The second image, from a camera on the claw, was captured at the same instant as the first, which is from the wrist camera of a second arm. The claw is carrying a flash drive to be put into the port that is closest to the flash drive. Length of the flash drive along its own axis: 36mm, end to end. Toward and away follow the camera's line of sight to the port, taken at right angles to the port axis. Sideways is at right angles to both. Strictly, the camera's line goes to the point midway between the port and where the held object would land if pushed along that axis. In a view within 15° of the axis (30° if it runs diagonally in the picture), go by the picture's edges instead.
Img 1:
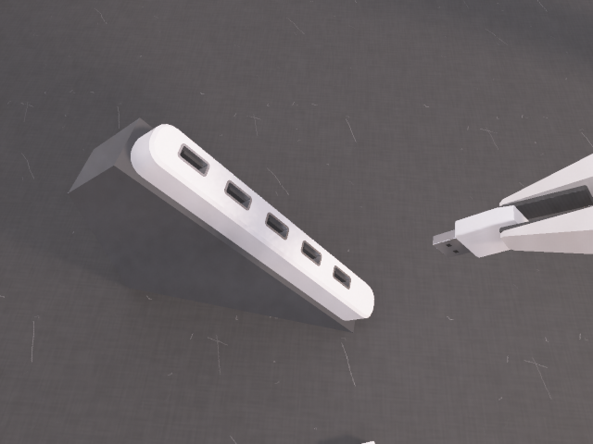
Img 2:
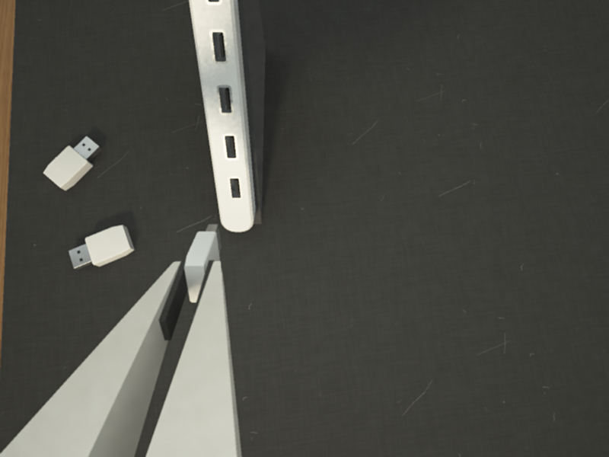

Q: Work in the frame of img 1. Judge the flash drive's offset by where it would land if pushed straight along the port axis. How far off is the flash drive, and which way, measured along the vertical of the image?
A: 4 mm toward the top

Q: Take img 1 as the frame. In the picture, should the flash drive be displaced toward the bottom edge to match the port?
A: Yes

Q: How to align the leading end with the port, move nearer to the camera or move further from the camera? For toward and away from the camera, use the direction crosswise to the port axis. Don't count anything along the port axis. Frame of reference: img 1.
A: further

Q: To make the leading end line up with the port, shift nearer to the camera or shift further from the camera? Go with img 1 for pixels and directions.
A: further

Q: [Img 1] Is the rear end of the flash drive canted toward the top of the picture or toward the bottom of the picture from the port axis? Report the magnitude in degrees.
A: up, 4°

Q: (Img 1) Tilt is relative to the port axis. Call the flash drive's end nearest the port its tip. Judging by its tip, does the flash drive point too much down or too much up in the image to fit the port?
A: down

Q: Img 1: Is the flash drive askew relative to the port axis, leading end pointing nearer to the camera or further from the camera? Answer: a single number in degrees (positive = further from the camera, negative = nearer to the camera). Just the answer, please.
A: 4
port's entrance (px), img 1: [342, 277]
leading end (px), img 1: [440, 247]
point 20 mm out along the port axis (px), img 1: [375, 270]
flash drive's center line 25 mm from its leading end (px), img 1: [497, 231]
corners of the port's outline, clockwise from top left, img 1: [335, 267], [350, 278], [348, 287], [333, 276]
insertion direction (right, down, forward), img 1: [-0.74, 0.23, 0.63]
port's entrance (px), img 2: [235, 188]
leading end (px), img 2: [214, 236]
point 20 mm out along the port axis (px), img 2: [230, 206]
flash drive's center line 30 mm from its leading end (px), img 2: [200, 275]
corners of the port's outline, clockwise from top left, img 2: [229, 178], [238, 178], [241, 198], [231, 198]
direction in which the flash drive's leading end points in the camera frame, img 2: [-0.01, -0.48, 0.88]
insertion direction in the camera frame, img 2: [0.00, -0.56, 0.83]
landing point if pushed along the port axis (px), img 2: [233, 176]
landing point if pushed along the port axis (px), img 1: [332, 270]
